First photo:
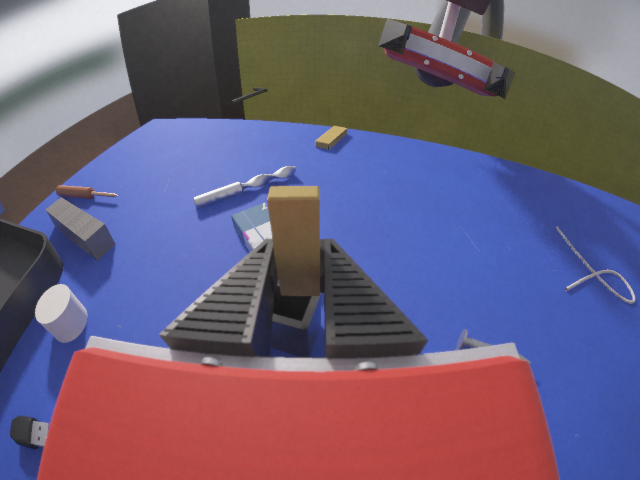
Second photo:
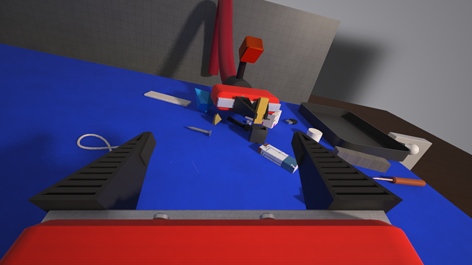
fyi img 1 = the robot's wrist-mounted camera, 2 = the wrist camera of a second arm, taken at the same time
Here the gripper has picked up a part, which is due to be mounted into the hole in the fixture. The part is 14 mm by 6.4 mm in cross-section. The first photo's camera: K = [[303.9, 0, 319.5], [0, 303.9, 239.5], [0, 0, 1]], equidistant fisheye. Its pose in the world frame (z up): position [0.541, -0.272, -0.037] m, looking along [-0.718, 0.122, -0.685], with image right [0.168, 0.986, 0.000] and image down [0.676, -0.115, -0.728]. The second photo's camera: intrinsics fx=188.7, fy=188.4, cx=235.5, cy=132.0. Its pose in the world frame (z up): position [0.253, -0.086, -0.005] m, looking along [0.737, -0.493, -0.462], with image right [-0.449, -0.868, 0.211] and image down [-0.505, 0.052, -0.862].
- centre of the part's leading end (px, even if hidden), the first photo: (300, 289)
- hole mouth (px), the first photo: (282, 301)
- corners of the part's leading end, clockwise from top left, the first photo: (284, 284), (318, 284), (318, 295), (283, 295)
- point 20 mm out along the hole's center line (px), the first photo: (276, 267)
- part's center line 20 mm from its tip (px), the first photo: (298, 251)
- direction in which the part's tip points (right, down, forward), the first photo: [0.00, 0.73, 0.69]
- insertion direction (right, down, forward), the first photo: [0.00, 0.73, 0.69]
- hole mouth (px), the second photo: (259, 127)
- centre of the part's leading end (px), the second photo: (256, 123)
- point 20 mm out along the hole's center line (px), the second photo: (263, 116)
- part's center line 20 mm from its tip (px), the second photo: (260, 111)
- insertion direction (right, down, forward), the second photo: [-0.21, 0.86, 0.46]
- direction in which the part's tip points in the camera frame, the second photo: [-0.21, 0.86, 0.46]
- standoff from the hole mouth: 8 mm
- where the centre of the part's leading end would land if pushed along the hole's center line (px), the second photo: (255, 127)
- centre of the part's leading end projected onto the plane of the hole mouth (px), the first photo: (301, 301)
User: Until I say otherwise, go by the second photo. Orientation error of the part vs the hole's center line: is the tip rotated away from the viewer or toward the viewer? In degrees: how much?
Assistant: 0 degrees
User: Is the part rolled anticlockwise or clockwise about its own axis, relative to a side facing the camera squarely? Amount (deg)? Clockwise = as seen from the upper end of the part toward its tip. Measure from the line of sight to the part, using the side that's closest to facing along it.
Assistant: Can't tell exactly from this view: somewhere between 14 degrees clockwise and 40 degrees anticlockwise. I'd look again from closer, or from another side.
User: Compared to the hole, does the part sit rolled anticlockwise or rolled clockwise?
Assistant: anticlockwise
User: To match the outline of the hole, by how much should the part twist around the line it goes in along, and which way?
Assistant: Clockwise, 17°.
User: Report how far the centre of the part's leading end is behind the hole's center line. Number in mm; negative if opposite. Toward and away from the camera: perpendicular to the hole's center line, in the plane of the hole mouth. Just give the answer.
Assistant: -4
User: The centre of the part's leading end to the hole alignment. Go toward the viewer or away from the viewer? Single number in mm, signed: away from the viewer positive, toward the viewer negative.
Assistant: +4
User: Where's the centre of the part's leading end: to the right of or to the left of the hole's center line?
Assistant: left
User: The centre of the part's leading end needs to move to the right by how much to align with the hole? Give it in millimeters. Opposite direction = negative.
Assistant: +7
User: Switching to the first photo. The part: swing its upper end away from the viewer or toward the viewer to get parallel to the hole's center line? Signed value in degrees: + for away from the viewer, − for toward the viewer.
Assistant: 0
